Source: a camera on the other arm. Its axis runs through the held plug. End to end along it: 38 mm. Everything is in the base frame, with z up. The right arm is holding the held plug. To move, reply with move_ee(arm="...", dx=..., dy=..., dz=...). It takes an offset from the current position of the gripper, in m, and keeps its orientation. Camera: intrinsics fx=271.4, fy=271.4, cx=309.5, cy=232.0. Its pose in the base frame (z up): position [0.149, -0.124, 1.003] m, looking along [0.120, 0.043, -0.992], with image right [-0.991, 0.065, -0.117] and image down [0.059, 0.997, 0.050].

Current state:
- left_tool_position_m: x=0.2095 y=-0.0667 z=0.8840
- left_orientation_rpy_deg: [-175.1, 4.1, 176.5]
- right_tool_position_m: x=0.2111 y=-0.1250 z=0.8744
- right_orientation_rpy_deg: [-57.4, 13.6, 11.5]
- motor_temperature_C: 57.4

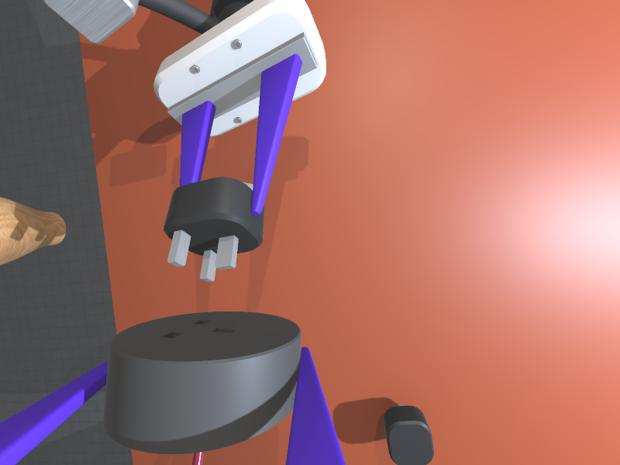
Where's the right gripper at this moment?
x=0.2111 y=-0.1250 z=0.8744
